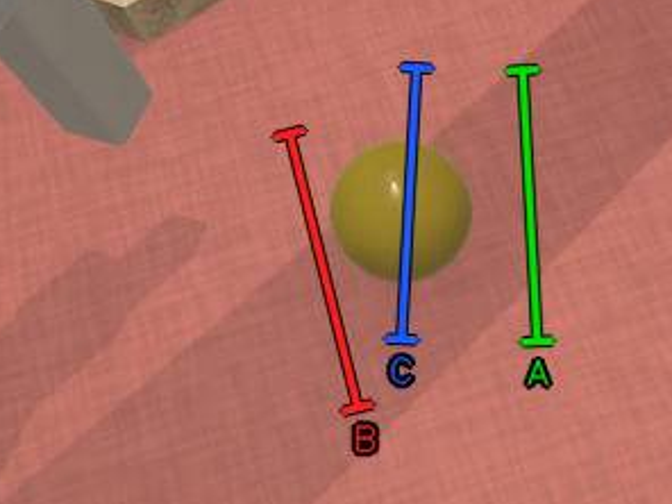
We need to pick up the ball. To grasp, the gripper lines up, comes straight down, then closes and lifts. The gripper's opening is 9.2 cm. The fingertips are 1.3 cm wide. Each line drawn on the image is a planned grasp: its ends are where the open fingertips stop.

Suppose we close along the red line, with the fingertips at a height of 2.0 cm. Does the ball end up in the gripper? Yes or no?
No
